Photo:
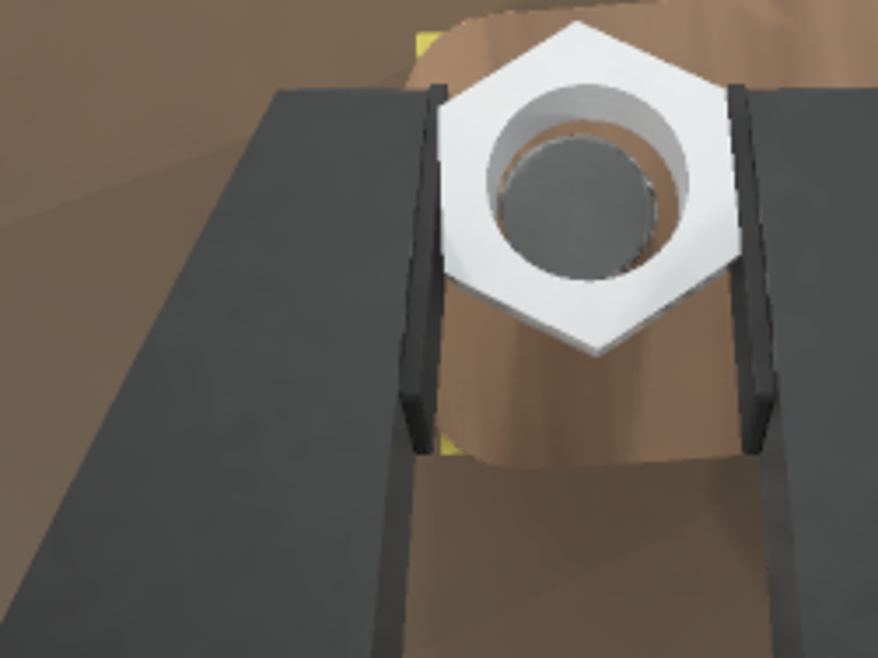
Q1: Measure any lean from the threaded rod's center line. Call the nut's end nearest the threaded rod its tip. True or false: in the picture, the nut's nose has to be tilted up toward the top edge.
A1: True

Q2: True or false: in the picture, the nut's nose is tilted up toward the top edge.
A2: False

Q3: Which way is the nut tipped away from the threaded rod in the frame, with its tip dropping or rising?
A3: dropping

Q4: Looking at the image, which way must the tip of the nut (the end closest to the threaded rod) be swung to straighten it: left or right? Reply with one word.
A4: right

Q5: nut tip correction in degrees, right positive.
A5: 4

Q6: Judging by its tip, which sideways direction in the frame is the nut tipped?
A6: Left

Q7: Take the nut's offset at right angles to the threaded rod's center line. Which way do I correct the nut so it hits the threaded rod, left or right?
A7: left

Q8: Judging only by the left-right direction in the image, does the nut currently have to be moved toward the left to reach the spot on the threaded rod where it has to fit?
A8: Yes

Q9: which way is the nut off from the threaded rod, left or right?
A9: right
